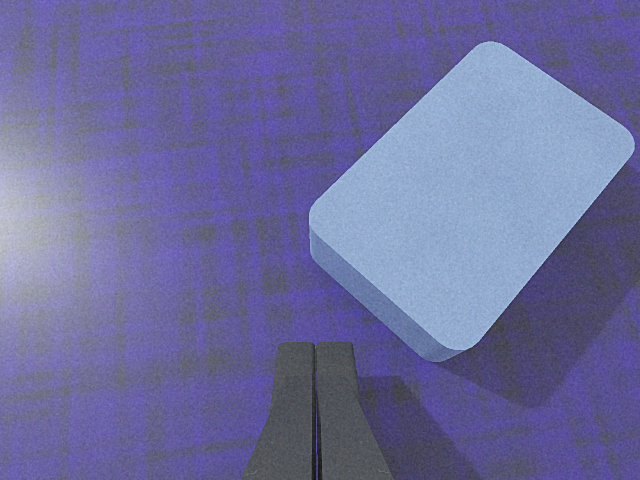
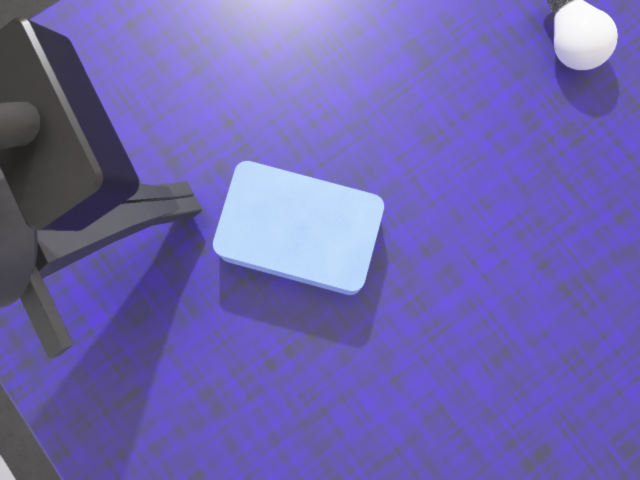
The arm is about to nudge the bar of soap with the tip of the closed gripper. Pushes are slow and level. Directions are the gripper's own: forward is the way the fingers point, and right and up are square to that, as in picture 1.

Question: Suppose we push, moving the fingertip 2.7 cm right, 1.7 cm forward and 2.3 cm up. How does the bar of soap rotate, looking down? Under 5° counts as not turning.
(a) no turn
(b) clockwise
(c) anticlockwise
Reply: a
